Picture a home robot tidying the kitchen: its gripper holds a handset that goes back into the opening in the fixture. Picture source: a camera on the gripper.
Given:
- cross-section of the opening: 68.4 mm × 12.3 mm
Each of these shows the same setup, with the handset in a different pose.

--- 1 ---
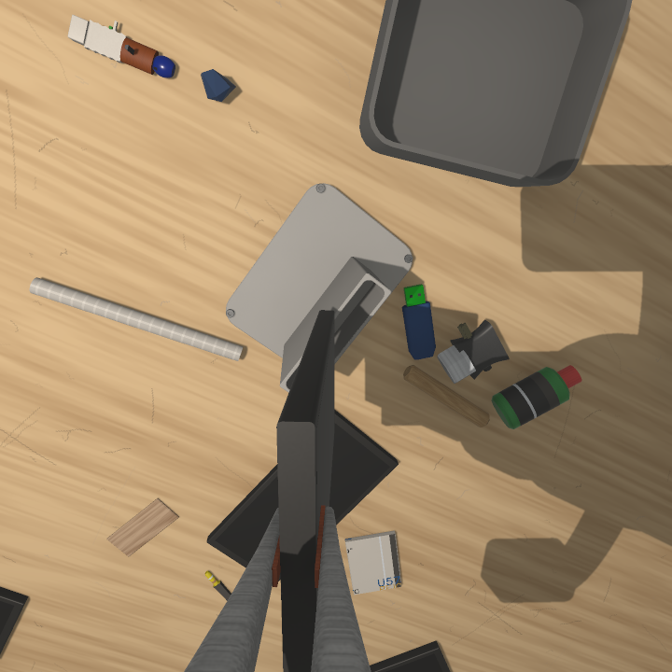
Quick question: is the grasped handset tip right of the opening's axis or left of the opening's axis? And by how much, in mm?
6.8 mm left
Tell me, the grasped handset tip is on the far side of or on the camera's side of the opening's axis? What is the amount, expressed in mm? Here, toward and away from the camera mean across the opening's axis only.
15.2 mm to the far side
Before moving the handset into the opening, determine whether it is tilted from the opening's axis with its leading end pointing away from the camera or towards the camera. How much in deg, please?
5° away
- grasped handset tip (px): (326, 373)

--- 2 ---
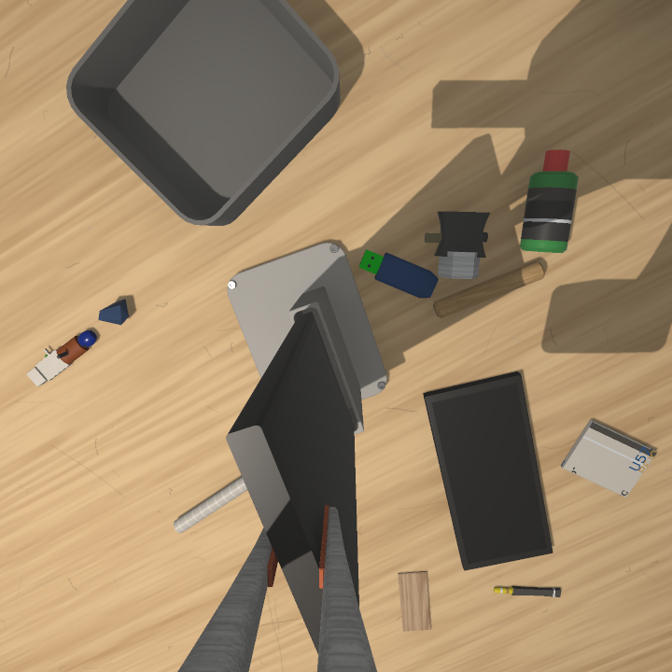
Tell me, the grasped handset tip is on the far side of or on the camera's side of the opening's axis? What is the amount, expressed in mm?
1.0 mm to the camera's side
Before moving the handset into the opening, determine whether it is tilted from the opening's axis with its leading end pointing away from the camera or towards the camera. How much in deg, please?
0°
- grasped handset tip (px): (326, 373)
